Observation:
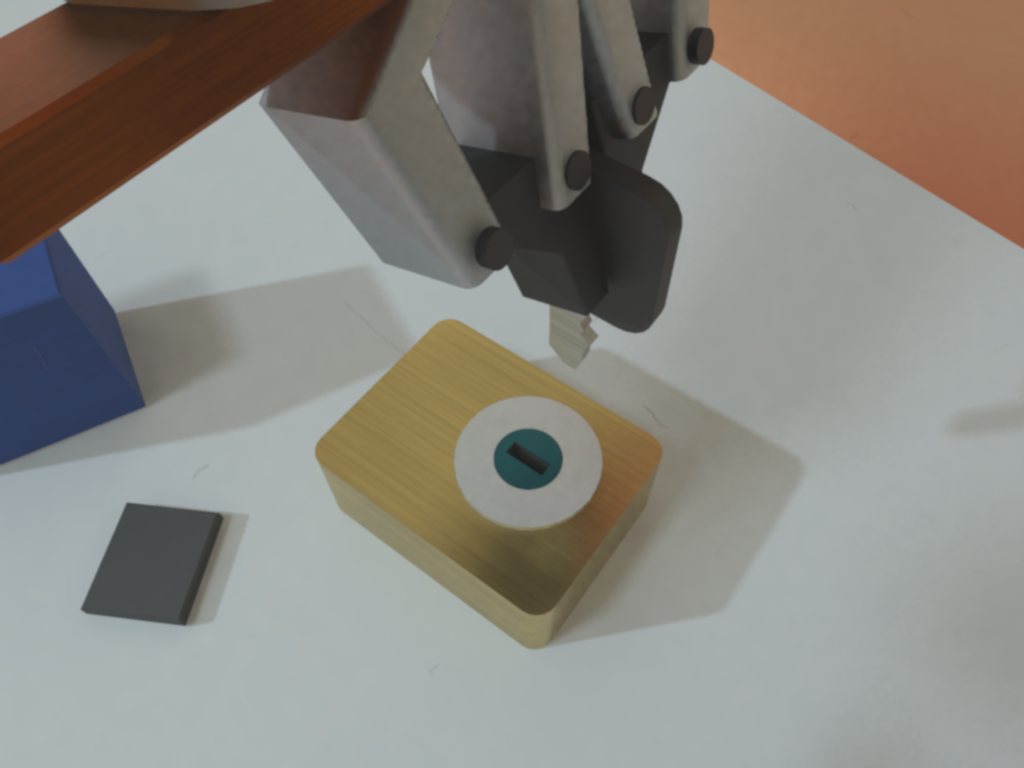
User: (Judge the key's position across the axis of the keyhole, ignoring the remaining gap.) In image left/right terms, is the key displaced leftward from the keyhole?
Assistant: No
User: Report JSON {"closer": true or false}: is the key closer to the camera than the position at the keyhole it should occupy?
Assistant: {"closer": false}
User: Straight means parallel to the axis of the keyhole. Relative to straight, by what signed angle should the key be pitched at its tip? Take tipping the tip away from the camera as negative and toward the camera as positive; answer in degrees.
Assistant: +2.0°
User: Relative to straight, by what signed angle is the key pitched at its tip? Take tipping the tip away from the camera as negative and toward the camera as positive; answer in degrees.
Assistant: -2.0°
